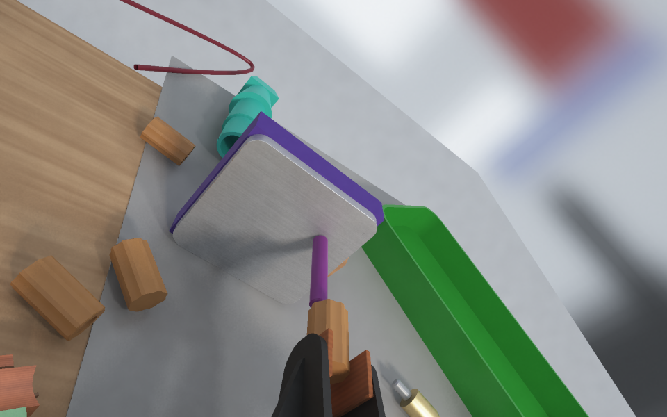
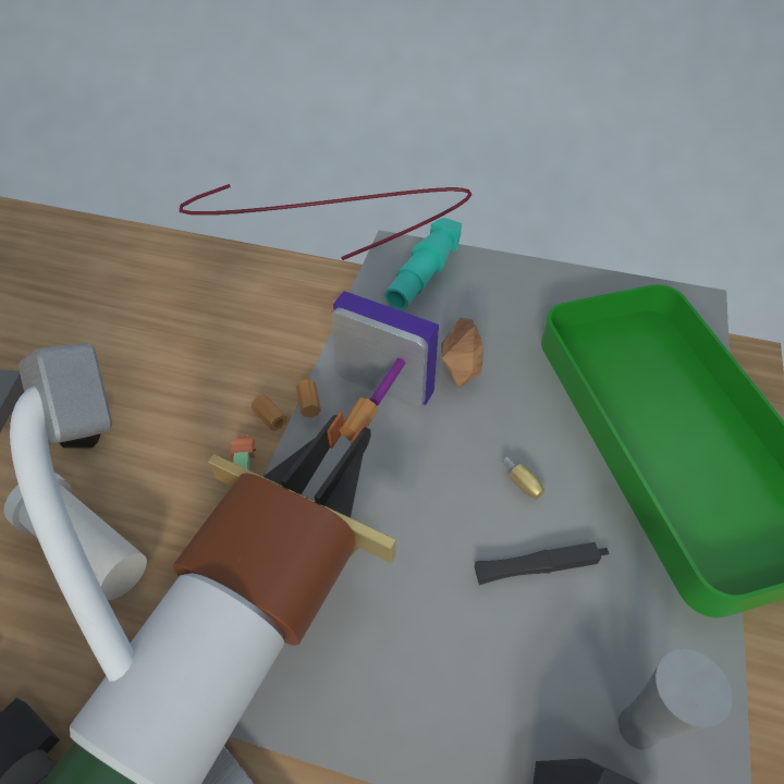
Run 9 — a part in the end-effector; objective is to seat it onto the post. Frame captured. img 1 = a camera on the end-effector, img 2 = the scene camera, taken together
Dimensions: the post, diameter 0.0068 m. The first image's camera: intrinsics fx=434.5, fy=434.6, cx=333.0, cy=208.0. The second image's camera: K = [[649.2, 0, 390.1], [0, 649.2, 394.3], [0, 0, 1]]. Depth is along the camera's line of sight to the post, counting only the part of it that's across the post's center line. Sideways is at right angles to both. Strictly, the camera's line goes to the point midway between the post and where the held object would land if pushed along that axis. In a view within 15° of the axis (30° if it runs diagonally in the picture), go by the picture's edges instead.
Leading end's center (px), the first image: (328, 311)
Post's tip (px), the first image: (318, 305)
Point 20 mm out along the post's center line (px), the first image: (316, 350)
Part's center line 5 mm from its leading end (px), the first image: (327, 323)
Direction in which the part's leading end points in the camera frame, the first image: [0.00, -0.61, 0.80]
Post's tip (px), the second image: (373, 402)
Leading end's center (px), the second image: (367, 404)
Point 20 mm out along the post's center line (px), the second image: (358, 426)
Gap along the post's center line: 7 mm
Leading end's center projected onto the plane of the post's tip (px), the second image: (373, 396)
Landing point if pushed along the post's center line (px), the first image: (328, 296)

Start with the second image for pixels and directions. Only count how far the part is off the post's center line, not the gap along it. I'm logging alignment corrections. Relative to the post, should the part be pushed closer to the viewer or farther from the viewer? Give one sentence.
It should be pushed farther from the viewer.

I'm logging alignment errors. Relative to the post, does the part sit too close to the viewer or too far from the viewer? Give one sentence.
It sits too close to the viewer.

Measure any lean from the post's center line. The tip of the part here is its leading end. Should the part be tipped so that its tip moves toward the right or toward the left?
Its tip should move toward the right.

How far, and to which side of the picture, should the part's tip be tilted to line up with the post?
2° to the right

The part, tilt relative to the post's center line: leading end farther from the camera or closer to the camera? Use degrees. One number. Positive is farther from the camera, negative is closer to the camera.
-1
